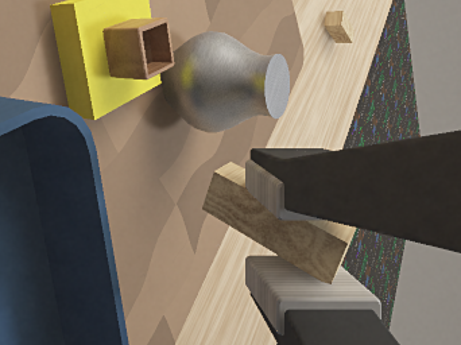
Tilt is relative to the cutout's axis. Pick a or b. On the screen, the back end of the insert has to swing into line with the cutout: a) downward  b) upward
b
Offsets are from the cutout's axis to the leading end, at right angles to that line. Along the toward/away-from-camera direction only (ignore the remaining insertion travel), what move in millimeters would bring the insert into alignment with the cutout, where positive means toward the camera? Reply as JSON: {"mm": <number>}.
{"mm": 10}
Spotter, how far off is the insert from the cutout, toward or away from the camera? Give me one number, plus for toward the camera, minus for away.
-10 mm
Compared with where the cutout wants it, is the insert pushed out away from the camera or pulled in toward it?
Pushed out
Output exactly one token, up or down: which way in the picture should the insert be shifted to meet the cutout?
up
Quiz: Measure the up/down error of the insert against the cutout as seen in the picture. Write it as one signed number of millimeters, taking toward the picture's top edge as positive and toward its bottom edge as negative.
-38 mm
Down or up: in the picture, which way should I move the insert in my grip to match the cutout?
up
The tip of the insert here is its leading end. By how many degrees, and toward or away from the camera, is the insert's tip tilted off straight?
8 degrees, toward the camera.
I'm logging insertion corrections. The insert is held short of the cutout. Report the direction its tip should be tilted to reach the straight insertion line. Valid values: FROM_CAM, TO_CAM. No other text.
FROM_CAM
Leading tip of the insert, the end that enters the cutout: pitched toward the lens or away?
Toward the lens
